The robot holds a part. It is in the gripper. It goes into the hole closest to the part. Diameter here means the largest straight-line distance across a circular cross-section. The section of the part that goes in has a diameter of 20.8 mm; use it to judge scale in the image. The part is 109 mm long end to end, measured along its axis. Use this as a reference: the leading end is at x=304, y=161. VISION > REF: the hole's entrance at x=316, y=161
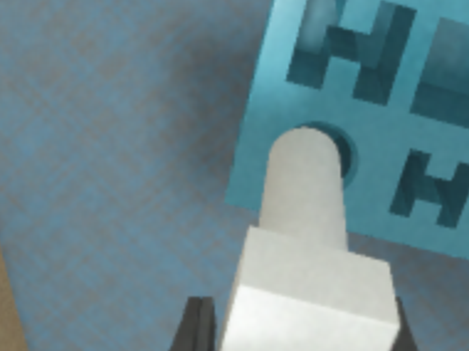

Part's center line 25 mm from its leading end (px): x=303, y=192
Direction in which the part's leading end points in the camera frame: [0.01, -0.50, 0.87]
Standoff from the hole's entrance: 1 mm
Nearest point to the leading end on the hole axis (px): x=316, y=162
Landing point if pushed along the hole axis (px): x=304, y=160
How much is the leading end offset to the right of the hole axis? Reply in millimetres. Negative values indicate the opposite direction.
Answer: -4
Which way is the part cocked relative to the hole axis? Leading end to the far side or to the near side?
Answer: Far side
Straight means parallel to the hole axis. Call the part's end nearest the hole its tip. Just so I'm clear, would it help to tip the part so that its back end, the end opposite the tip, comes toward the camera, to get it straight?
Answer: No
